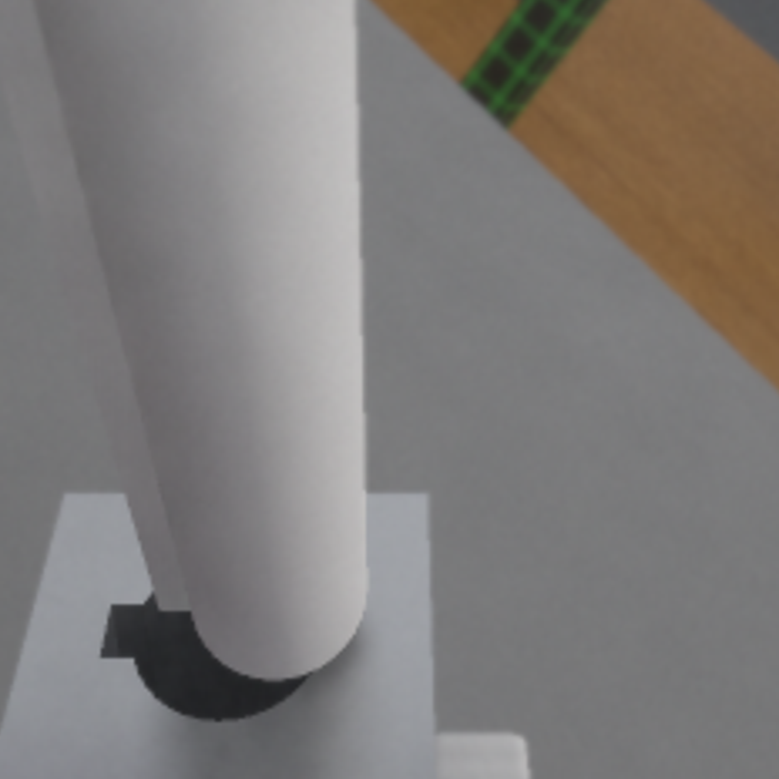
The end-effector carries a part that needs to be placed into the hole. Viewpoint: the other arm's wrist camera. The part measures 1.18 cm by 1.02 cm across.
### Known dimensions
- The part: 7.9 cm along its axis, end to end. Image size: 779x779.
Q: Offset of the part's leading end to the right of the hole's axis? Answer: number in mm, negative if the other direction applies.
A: 3.0
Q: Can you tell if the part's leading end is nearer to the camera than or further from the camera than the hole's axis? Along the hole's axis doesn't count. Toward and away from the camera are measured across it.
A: Further
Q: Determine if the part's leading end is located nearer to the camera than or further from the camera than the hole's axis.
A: Further
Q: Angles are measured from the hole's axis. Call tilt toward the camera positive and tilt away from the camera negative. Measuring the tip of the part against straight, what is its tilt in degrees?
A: -14.1°
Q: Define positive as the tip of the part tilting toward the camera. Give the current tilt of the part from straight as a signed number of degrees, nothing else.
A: -14.1
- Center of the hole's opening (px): (229, 630)
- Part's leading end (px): (279, 593)
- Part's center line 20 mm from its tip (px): (255, 415)
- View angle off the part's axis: 23.3 degrees
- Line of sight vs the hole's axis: 36.2 degrees
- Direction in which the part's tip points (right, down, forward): [0.00, 0.70, 0.71]
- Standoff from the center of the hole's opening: 1.2 mm
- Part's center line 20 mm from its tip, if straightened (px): (261, 333)
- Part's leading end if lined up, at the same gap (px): (228, 617)
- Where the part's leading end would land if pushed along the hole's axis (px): (280, 606)
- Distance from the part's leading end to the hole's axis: 3.2 mm
